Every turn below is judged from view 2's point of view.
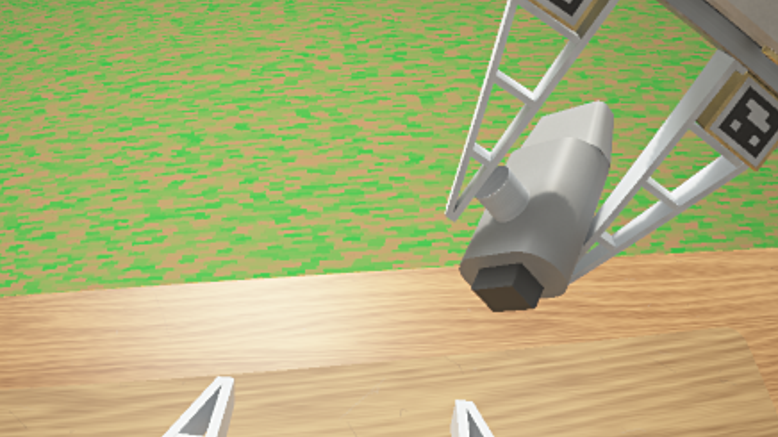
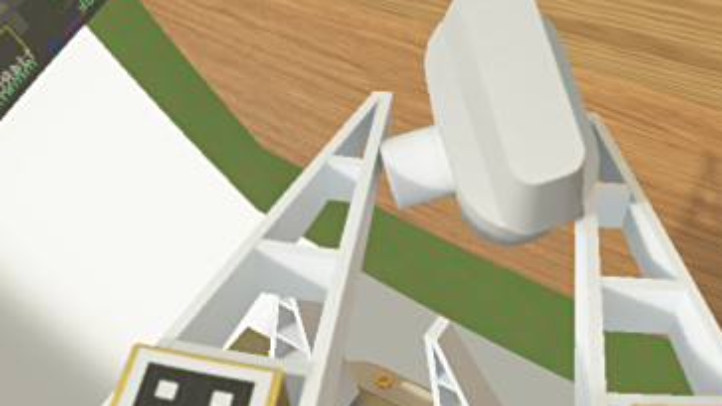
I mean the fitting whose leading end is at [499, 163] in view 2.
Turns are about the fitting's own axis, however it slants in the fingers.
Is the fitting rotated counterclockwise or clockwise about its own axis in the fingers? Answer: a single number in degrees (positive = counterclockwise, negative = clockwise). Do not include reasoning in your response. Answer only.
22.6
